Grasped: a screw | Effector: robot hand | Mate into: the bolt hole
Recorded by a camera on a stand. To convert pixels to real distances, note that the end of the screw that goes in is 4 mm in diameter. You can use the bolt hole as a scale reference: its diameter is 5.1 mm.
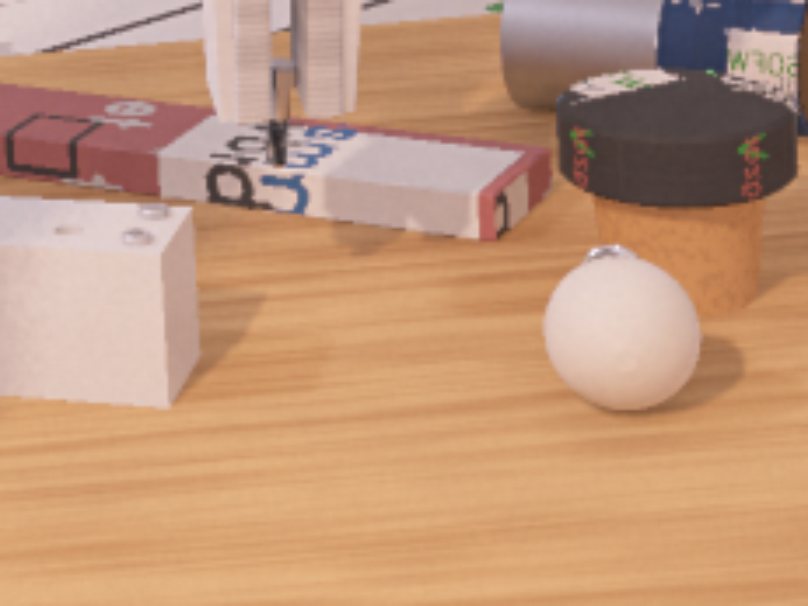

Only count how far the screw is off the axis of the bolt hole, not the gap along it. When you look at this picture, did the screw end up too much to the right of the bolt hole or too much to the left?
right

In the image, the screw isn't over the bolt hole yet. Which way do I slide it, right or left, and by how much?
Left, 37.1 mm

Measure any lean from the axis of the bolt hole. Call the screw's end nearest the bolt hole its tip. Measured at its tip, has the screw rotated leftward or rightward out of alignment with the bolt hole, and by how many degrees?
Leftward, 5°

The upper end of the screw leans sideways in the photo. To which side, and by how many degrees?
Right, 5°

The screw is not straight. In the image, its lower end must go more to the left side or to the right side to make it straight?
right

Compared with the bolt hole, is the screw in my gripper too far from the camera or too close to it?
It's too far from the camera.

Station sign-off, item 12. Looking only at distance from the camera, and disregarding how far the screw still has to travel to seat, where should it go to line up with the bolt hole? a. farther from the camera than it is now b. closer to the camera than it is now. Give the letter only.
b
